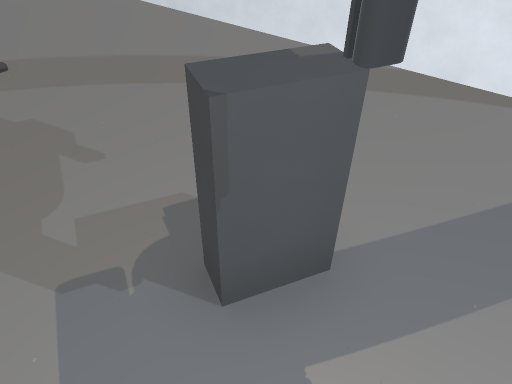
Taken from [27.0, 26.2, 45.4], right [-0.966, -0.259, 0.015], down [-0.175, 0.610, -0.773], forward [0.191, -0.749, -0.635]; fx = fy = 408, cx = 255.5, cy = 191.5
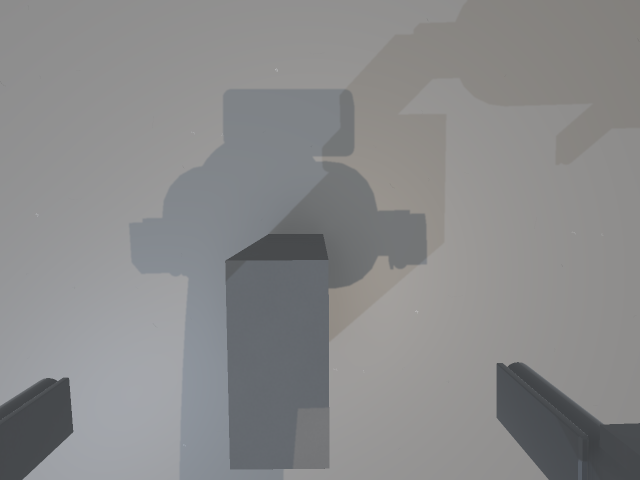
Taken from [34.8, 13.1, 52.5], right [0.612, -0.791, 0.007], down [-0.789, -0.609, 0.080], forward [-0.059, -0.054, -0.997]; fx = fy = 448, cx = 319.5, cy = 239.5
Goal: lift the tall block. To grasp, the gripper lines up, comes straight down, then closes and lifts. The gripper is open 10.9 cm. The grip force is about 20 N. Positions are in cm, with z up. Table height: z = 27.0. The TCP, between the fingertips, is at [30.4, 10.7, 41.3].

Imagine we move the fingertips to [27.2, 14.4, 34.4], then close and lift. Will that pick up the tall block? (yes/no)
no
